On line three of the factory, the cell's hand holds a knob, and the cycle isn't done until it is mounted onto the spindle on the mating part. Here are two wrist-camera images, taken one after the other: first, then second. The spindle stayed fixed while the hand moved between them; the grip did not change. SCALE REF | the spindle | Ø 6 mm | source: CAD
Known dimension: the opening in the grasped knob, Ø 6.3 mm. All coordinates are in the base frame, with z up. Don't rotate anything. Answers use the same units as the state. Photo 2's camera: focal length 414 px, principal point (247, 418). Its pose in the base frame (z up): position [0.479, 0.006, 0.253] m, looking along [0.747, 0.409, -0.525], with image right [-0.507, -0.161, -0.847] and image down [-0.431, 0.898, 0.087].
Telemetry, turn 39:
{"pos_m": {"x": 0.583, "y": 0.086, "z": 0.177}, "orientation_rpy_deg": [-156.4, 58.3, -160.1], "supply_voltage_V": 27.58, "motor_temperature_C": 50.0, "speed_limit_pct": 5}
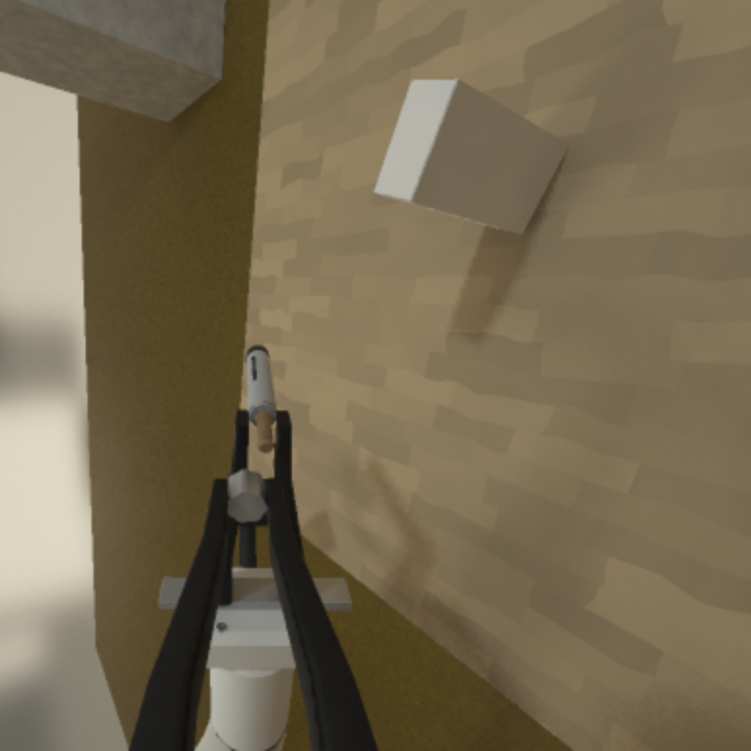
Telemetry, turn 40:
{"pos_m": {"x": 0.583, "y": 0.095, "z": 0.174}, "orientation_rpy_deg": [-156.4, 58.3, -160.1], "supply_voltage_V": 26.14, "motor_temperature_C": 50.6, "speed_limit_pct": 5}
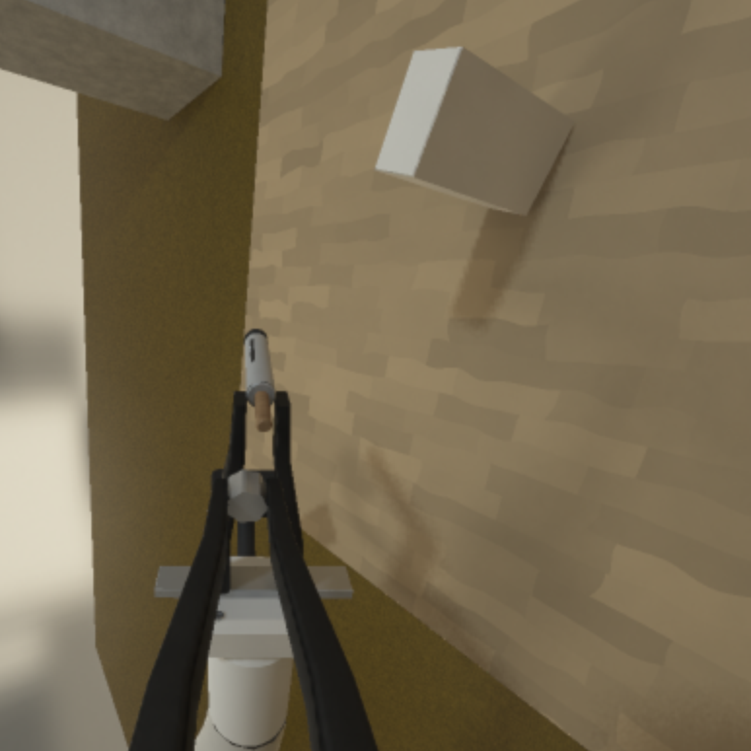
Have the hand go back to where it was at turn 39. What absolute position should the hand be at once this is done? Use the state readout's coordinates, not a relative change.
{"x": 0.583, "y": 0.086, "z": 0.177}
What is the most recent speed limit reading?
5%
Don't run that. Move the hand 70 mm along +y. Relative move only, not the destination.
{"x": 0.000, "y": 0.070, "z": 0.000}
